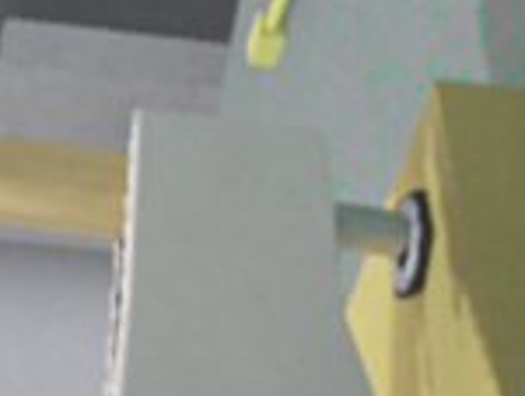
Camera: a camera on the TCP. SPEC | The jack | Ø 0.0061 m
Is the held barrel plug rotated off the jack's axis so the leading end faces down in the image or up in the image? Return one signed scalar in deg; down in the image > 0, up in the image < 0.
2
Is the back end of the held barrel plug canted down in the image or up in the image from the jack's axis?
Up
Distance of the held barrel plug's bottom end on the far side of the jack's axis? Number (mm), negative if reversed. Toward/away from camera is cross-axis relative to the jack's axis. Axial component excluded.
-1.3
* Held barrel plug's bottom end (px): x=405, y=235
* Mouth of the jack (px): x=403, y=244
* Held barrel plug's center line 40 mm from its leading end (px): x=51, y=185
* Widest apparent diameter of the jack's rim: 54 px
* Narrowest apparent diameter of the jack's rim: 15 px
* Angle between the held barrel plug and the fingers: 92°
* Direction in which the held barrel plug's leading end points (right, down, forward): [0.98, 0.15, 0.10]
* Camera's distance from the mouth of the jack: 13.4 cm
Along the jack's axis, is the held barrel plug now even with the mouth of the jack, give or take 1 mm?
Yes
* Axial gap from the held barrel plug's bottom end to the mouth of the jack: 0.2 mm
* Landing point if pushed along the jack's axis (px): x=407, y=235
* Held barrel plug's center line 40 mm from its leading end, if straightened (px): x=49, y=198
